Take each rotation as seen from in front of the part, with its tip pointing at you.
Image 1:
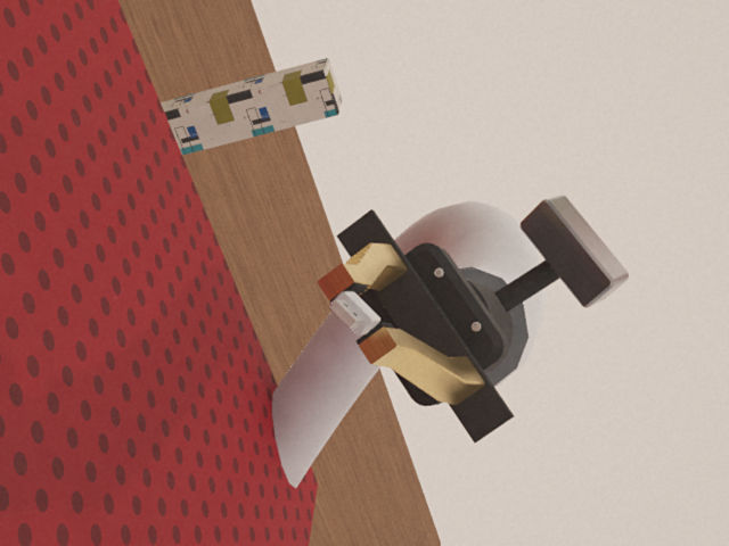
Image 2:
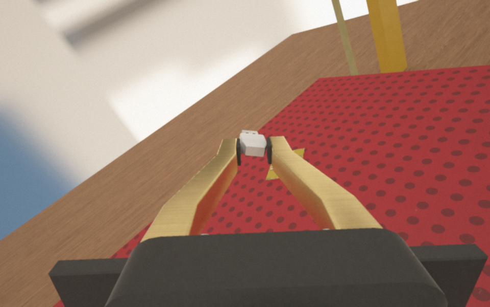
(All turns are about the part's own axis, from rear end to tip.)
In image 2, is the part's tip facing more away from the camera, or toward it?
Away

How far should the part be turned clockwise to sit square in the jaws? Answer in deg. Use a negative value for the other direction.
11.0
